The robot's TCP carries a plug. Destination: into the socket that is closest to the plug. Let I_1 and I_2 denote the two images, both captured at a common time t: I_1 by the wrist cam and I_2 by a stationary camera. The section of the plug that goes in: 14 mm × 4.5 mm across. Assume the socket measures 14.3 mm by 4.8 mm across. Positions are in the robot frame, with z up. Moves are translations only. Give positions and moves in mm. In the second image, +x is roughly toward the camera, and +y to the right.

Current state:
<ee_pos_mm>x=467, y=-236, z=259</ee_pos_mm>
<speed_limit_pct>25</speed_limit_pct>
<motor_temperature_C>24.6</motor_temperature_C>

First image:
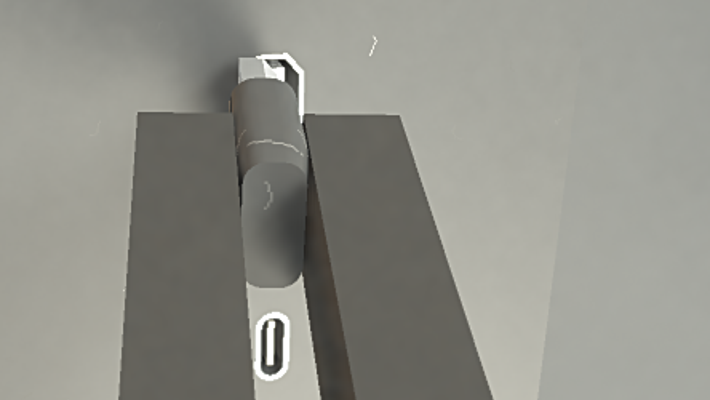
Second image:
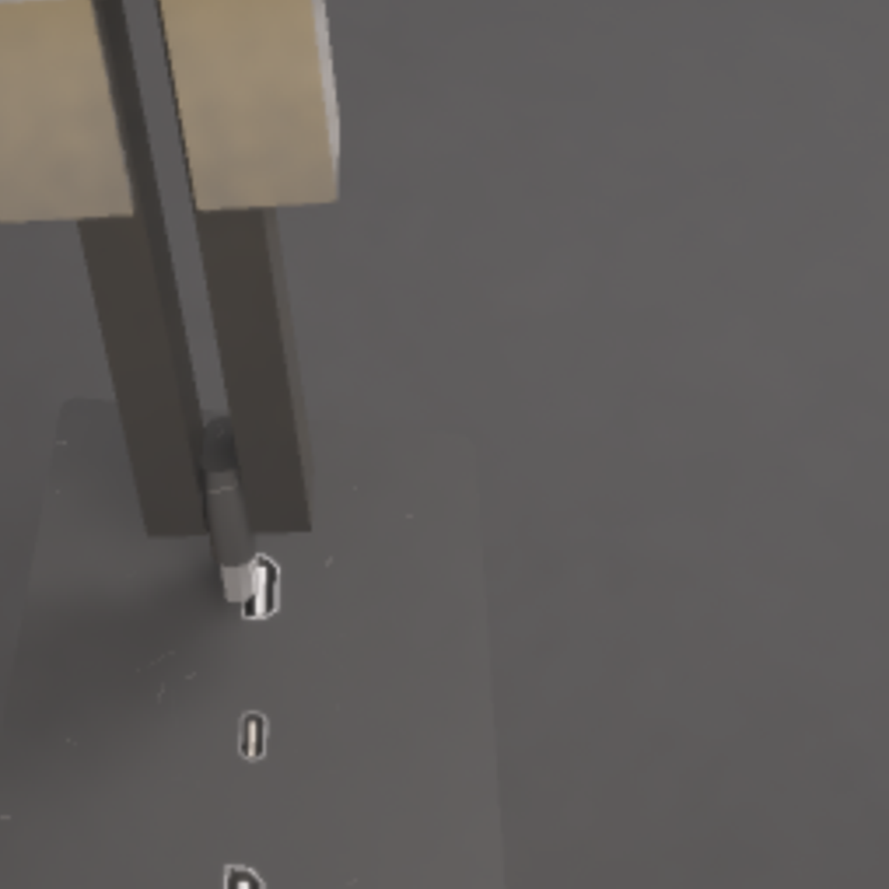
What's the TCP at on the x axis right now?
467
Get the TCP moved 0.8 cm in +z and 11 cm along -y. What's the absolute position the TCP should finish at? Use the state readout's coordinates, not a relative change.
x=467, y=-346, z=267
